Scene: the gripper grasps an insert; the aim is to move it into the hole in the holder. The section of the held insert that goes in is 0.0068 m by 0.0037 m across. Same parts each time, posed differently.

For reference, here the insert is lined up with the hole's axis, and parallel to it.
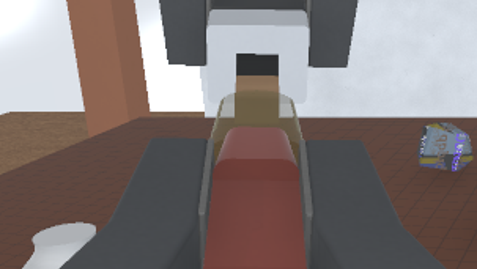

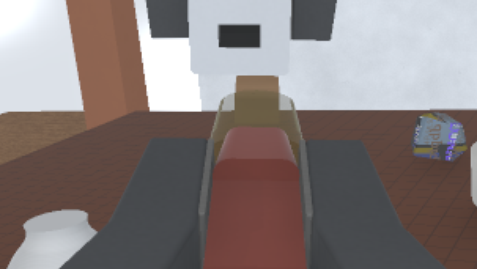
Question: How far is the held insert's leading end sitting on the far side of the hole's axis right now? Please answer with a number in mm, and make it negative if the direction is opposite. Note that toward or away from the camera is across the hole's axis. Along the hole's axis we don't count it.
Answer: 4
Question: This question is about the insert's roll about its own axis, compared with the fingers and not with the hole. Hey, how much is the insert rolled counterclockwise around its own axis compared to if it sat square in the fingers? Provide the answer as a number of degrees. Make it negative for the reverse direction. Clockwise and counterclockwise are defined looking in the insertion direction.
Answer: 0
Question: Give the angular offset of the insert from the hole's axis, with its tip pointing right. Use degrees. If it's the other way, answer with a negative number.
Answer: 0
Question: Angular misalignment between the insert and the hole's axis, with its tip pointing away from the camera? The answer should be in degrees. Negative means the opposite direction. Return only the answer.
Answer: 0
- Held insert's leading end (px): (257, 84)

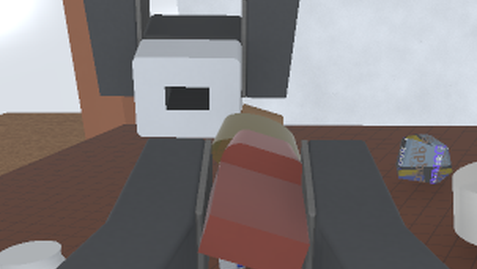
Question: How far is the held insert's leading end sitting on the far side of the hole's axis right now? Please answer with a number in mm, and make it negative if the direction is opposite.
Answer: 2
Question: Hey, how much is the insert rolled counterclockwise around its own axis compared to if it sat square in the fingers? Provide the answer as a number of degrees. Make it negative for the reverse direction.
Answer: -17
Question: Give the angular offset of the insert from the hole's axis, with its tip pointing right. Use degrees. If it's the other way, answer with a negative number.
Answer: 2
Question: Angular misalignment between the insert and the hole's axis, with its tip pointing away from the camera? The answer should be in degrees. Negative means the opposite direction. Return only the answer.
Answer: 11
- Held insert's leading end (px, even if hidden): (259, 118)

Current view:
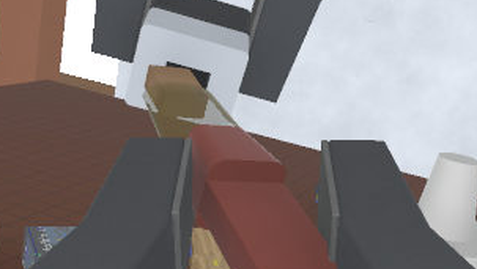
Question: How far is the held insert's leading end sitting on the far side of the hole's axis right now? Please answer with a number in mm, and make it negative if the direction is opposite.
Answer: 0
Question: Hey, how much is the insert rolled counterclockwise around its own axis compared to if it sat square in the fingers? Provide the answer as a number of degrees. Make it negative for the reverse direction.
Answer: -16
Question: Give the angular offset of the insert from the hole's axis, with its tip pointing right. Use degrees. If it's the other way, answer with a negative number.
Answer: -22
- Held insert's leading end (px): (165, 75)

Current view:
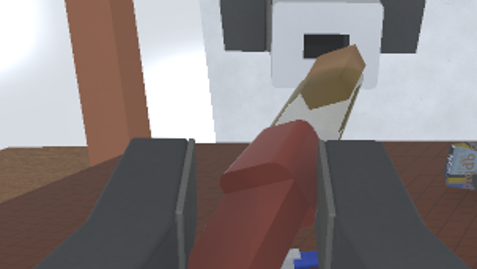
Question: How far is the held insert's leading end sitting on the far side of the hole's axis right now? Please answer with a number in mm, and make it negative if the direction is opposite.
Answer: 1
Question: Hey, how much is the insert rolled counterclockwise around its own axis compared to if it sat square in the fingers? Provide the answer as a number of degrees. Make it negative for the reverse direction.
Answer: 31
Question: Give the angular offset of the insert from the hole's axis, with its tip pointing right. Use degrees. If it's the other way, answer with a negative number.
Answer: 23
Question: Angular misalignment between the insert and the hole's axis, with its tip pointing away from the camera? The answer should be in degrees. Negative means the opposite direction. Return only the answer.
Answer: -7
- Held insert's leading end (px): (343, 58)

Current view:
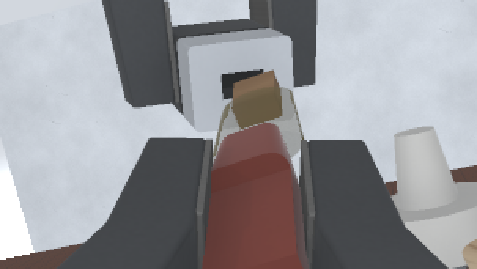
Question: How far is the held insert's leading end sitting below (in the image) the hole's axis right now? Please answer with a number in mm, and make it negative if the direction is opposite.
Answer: 0
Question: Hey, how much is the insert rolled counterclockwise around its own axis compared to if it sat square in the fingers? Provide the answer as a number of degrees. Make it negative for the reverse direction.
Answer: 21
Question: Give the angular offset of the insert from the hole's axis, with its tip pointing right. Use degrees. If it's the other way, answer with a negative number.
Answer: 18
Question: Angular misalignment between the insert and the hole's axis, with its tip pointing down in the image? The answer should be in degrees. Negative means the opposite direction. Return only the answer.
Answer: -10
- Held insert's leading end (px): (257, 84)

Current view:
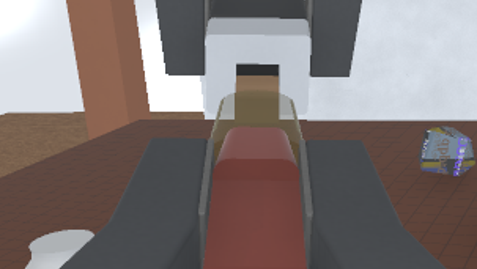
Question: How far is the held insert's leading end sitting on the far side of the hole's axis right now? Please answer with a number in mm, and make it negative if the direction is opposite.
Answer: 0
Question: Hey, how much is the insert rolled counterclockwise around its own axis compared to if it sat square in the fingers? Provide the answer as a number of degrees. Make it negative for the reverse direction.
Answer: 0
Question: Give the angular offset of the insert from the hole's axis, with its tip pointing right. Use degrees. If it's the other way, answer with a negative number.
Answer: 0
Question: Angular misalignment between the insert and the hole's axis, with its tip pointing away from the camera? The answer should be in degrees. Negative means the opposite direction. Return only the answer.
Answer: 0
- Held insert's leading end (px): (257, 84)

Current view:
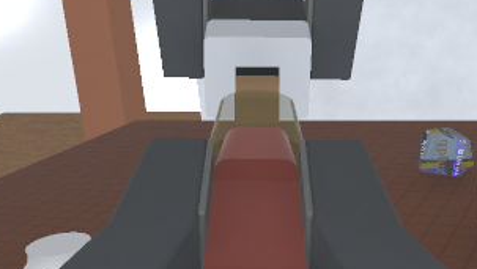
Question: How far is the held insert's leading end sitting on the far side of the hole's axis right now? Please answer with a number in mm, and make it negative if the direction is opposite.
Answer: 0
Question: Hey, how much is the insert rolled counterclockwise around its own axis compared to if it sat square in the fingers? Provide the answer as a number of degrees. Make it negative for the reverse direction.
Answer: 0
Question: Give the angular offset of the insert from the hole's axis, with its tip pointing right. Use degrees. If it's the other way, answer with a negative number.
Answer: 0
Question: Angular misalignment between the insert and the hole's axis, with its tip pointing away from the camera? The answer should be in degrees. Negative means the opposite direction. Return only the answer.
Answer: 0
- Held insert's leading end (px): (257, 84)
